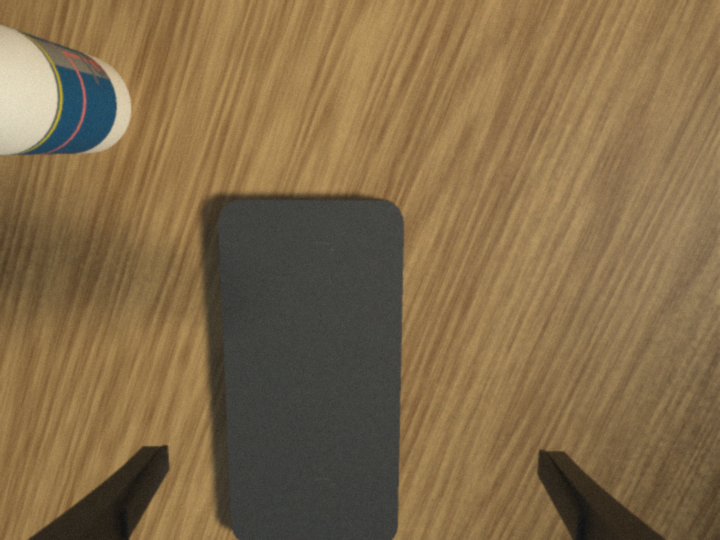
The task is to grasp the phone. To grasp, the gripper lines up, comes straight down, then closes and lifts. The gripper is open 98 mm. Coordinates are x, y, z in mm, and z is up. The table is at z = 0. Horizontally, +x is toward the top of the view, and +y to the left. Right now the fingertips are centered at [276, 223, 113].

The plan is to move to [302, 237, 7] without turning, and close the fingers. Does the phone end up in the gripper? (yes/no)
yes

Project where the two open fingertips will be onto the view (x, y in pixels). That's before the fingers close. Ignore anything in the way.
[208, 274] and [434, 277]

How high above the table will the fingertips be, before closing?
7 mm

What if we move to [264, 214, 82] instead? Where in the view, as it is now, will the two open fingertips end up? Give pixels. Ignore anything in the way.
[228, 440] and [534, 444]

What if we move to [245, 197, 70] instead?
[287, 474] and [569, 477]

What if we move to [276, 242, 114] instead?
[96, 459] and [468, 464]

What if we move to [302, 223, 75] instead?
[201, 319] and [507, 323]

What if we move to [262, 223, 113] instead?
[172, 504] and [534, 508]

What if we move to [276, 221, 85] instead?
[203, 411] and [517, 415]
